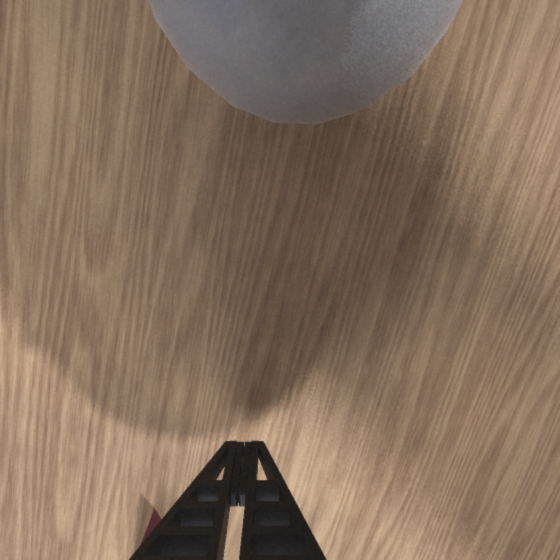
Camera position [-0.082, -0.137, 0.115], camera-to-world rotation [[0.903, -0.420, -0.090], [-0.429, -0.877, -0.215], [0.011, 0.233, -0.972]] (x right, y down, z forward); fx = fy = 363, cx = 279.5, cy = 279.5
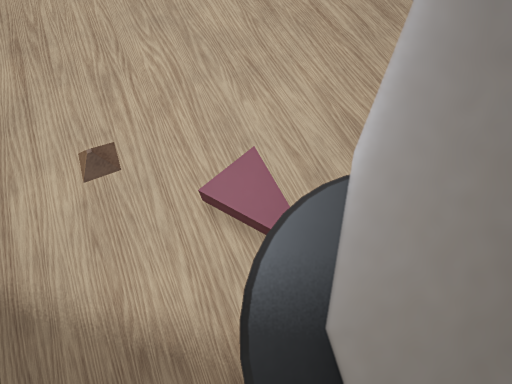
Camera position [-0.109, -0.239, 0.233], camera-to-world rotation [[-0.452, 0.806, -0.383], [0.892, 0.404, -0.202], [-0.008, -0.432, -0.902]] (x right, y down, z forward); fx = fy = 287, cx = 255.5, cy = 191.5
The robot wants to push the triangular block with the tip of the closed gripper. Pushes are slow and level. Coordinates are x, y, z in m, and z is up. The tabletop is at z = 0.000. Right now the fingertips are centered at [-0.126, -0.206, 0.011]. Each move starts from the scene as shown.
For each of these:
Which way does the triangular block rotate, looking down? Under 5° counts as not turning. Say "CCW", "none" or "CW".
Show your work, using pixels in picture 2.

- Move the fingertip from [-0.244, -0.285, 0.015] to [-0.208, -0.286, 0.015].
Center of mass: [254, 198]
Path: [280, 155] to [260, 187]
The line of the push goes through the center of mass.
The fingertip meets that side 34° from head-on, so it slides along it, and the force ends up right of the center of mass.
That turns it counterclockwise.
Answer: CCW

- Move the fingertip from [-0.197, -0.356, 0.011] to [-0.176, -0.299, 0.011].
Center of mass: [254, 198]
Path: [186, 167] to [230, 213]
Looking along the push, its line passes 0.024 m right of the center of mass.
Pushing on the right turns it counterclockwise.
Answer: CCW
